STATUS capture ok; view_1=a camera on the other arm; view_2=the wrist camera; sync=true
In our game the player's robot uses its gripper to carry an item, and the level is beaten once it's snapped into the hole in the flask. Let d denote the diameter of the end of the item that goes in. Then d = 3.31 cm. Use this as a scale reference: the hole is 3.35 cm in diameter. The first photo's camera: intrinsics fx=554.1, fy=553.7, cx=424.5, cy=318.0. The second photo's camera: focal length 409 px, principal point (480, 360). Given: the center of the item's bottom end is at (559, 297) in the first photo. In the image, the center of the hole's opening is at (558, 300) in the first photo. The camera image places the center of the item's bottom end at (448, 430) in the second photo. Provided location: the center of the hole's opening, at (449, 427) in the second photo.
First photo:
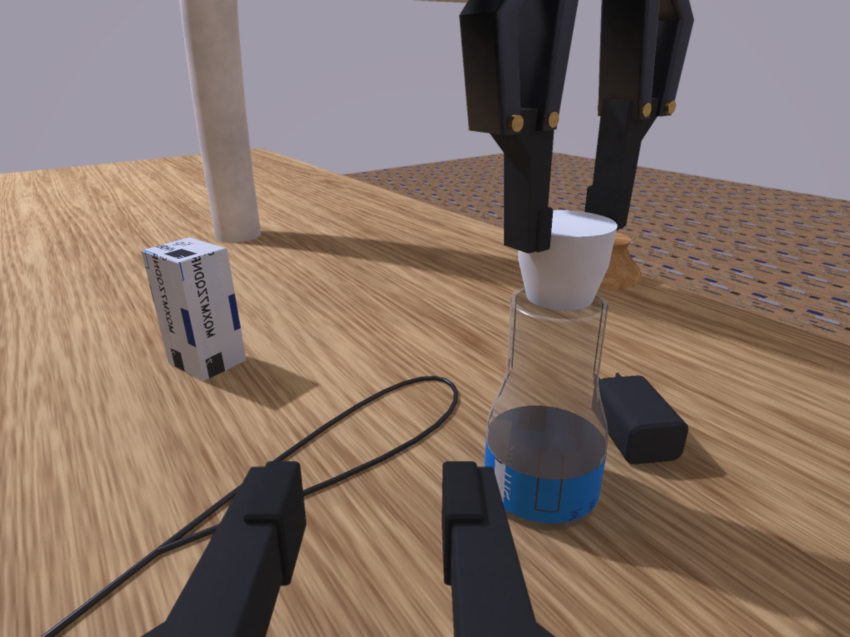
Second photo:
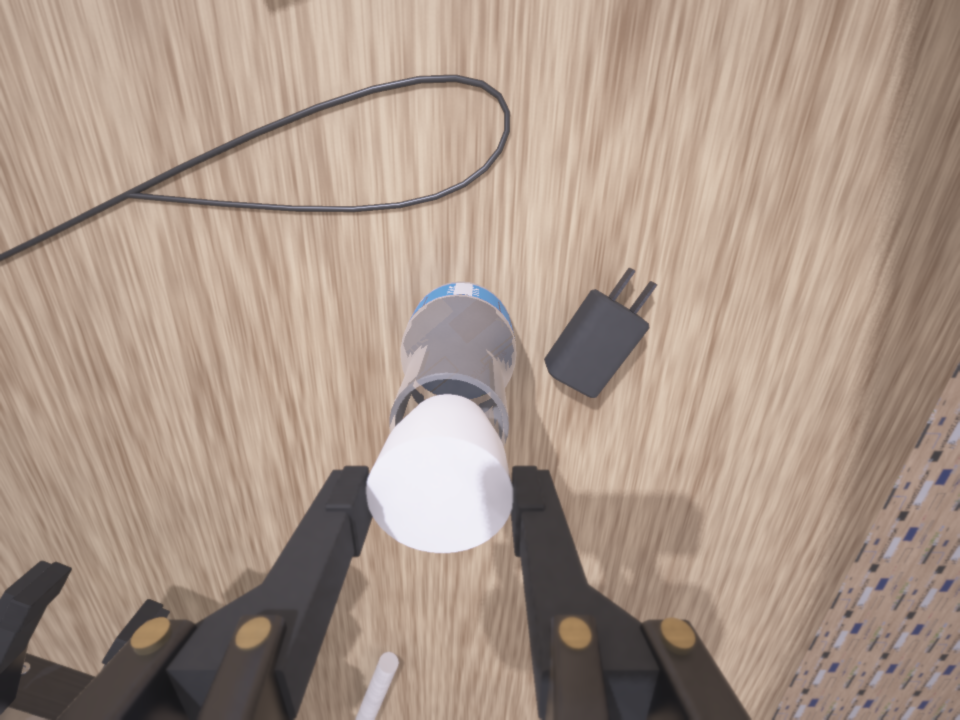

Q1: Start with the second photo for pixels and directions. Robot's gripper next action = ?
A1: It's lined up and straight, so push it straight in.
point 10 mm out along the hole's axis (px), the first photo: (561, 276)
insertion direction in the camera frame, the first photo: [0.01, 0.90, 0.43]
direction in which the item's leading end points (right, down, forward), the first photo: [0.01, 0.90, 0.43]
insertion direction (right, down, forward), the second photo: [0.00, -0.39, 0.92]
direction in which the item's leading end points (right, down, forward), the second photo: [0.00, -0.39, 0.92]
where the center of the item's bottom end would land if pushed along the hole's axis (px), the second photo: (449, 428)
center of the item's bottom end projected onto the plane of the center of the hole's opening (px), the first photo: (558, 300)
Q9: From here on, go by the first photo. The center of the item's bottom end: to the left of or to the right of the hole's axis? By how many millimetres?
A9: 0.0 mm
